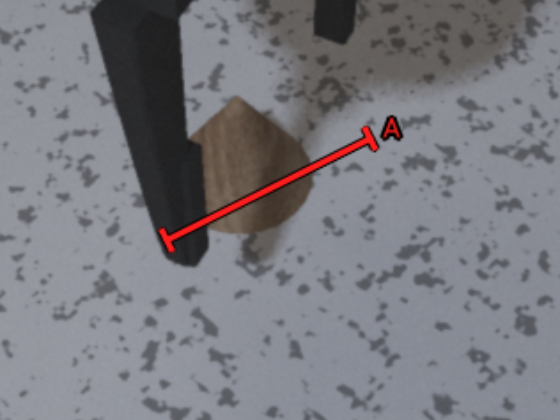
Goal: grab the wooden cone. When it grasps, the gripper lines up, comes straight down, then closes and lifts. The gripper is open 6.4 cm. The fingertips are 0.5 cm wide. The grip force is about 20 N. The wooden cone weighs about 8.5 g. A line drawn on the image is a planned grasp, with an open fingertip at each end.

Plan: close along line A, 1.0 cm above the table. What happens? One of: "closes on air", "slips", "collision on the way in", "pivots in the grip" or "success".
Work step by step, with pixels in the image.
Open fingertips: [166, 240] and [370, 138]
Way in: clear.
The fingers overlap it by 0.2 cm from their tips.
They meet a corner or a slope.
That's too steep for friction to hold.
Answer: slips
